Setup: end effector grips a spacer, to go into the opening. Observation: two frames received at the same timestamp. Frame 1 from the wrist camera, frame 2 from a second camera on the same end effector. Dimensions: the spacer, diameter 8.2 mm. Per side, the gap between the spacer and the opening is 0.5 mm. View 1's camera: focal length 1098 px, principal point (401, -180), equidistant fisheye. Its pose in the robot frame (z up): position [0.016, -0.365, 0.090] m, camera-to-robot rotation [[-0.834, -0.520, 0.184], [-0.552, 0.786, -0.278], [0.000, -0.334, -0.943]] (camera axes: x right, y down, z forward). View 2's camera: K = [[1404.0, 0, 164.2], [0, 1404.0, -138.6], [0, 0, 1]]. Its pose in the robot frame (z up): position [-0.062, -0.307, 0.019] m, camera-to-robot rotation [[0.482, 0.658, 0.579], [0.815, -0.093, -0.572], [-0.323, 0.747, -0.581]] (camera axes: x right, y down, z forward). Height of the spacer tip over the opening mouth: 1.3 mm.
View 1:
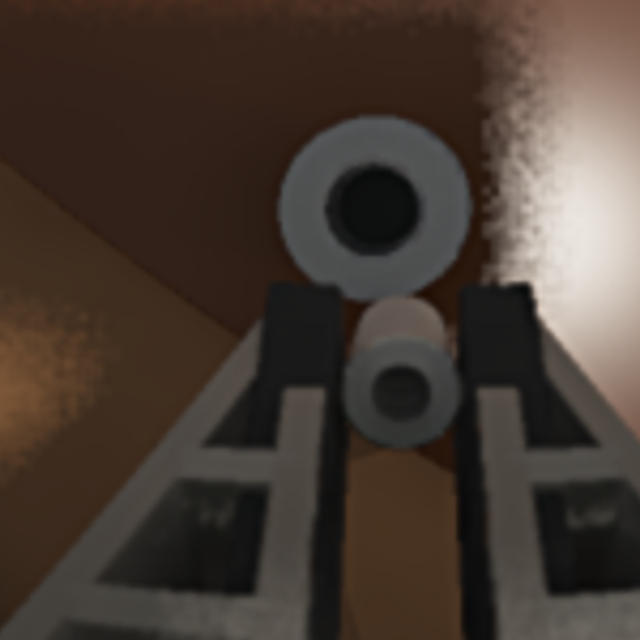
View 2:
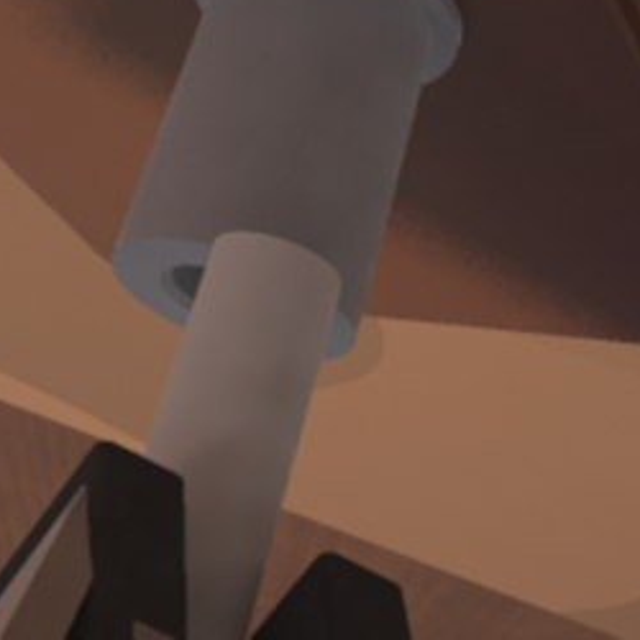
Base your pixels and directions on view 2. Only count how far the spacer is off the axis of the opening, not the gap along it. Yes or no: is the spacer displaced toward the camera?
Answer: Yes
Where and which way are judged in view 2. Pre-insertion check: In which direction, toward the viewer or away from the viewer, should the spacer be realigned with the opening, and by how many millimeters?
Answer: Away from the viewer, 12 mm
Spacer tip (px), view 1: (401, 337)
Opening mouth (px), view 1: (372, 210)
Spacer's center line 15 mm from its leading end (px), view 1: (401, 361)
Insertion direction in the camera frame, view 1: [0.00, 0.33, 0.94]
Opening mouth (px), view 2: (230, 302)
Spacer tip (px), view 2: (276, 265)
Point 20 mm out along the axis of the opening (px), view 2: (134, 604)
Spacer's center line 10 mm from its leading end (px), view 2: (229, 423)
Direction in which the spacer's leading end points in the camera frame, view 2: [0.32, -0.75, 0.58]
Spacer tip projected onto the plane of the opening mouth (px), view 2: (282, 245)
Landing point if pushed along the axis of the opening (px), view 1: (401, 336)
